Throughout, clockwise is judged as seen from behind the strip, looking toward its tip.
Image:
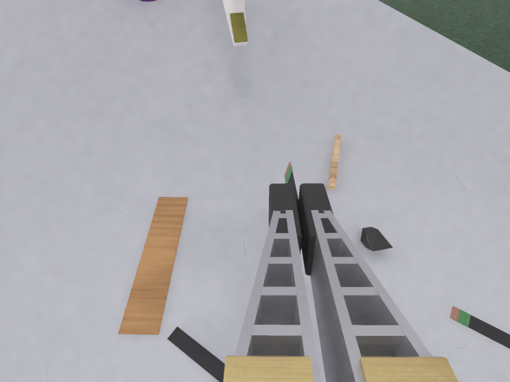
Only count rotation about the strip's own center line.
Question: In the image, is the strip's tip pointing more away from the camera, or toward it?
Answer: away

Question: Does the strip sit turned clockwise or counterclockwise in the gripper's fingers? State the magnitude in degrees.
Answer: clockwise, 16°

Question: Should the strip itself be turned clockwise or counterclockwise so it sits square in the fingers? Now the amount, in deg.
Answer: counterclockwise, 16°
